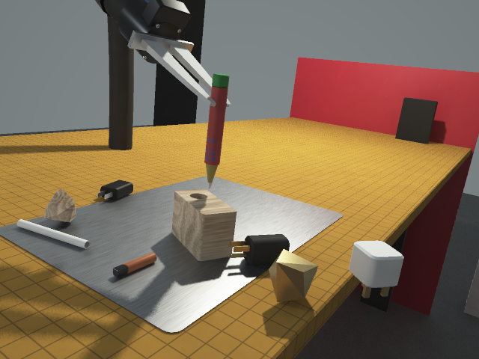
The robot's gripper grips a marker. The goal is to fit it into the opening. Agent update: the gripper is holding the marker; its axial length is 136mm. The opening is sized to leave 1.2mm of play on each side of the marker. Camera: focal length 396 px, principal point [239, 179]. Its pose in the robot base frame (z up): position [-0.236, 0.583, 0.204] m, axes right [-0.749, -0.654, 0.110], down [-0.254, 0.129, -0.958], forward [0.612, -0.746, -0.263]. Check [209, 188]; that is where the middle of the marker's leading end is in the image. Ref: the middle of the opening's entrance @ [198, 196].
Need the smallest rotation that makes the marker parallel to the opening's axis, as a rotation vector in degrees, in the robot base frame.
[3, 3, 0]
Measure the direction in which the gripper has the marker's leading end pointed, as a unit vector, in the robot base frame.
[0.05, -0.04, -1.00]
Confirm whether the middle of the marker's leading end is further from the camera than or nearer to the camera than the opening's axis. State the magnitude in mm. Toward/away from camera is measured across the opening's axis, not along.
Hard to tell from this view: probably between 1 mm nearer and 16 mm further. A closer look or another angle would help.
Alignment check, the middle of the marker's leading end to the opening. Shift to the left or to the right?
left
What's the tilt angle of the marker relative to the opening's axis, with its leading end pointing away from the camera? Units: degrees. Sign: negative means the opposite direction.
4
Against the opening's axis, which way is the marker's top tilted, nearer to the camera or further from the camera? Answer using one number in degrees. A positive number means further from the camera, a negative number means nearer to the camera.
-4
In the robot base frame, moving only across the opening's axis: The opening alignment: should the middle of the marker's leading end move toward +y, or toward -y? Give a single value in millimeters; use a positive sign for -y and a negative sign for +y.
-16
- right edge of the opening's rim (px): [207, 196]
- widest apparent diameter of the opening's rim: 17 px
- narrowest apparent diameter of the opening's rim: 5 px
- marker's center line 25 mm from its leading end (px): [211, 169]
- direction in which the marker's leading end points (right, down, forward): [-0.12, 0.94, 0.33]
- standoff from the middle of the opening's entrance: 7 mm
